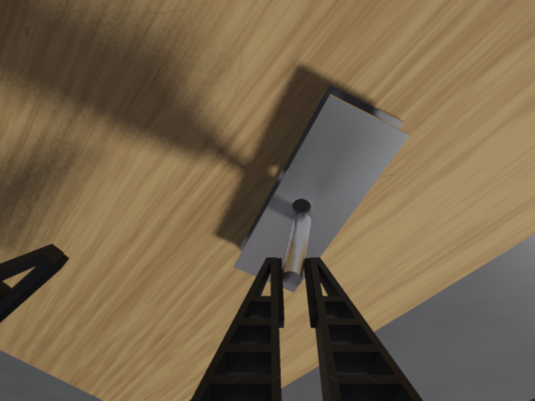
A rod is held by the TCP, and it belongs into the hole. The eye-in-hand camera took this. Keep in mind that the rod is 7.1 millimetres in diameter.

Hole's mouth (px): (301, 206)
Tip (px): (302, 220)
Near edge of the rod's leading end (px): (303, 213)
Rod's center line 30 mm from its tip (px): (293, 269)
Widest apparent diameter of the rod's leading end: 17 px
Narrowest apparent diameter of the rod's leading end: 14 px
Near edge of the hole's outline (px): (301, 199)
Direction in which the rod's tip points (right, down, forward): [0.19, -0.53, 0.82]
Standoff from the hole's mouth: 2.0 mm
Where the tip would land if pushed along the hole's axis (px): (302, 217)

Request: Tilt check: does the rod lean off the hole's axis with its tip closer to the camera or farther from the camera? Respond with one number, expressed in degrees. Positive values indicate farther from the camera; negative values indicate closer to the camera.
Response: 0

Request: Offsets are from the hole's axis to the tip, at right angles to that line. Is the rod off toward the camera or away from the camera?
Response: away from the camera

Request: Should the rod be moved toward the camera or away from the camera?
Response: toward the camera

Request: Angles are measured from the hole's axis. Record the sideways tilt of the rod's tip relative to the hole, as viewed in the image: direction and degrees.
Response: Right, 3°

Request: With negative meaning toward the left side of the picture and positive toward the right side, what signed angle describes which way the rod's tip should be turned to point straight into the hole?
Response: -3°
